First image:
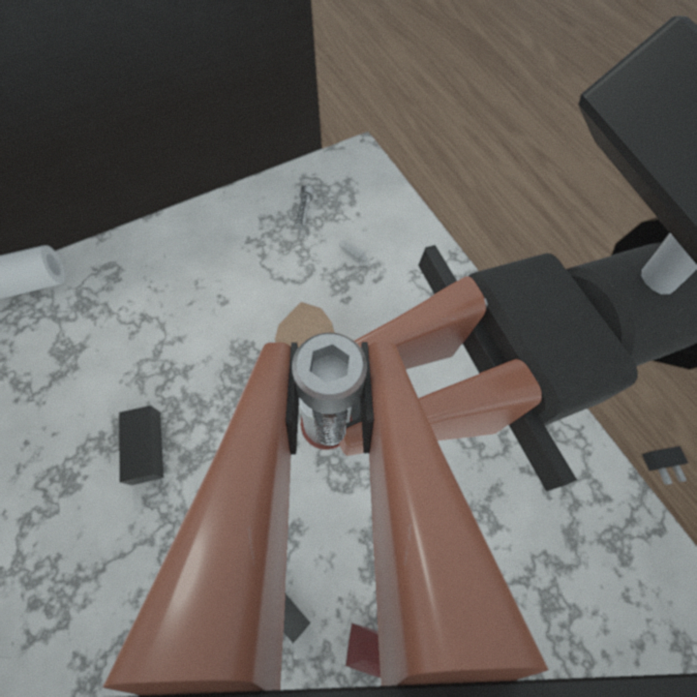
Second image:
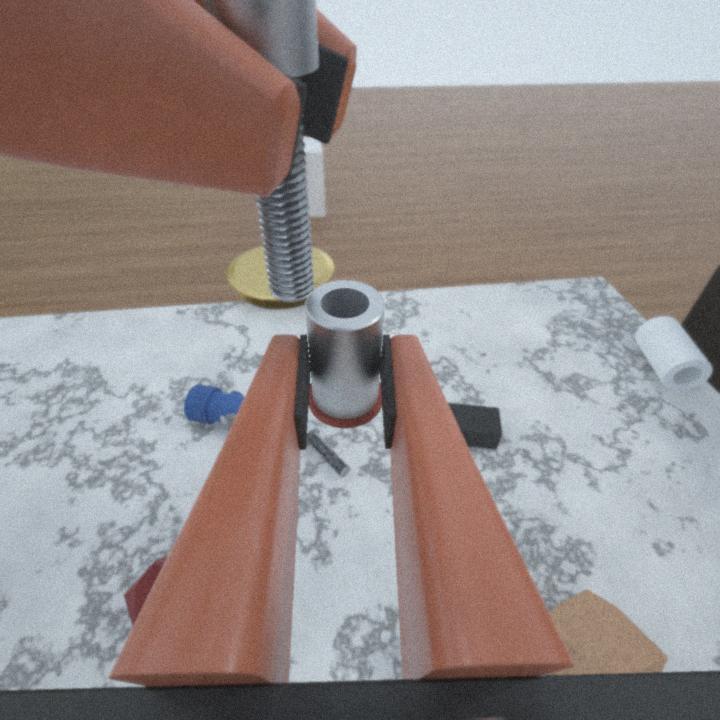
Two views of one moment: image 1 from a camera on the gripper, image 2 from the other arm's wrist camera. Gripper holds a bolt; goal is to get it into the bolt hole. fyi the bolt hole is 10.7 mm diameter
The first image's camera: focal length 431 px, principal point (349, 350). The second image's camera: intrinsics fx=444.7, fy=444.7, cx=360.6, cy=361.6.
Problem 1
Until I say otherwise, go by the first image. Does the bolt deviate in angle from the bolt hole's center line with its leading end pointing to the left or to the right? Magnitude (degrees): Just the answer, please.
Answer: 0°
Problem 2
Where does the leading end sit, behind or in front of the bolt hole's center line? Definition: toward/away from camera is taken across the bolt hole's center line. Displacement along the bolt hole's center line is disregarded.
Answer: In front
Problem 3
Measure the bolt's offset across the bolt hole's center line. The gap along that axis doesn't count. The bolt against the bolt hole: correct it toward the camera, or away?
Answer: away
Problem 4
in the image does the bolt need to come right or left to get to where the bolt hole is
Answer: left
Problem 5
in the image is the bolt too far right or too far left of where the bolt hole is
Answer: too far right
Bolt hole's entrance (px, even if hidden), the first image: (325, 396)
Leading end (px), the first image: (330, 430)
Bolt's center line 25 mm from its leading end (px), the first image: (329, 404)
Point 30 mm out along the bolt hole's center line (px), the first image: (324, 358)
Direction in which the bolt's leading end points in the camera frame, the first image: [-0.04, 0.44, 0.90]
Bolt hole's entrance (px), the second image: (344, 302)
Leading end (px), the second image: (292, 289)
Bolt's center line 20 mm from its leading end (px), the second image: (282, 202)
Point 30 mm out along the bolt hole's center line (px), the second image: (344, 162)
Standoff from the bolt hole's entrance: 1.5 mm
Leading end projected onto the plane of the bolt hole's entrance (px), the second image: (292, 294)
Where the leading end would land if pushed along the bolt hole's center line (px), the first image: (330, 431)
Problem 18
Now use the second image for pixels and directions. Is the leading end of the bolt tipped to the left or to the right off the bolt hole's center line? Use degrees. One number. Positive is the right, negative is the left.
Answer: 0
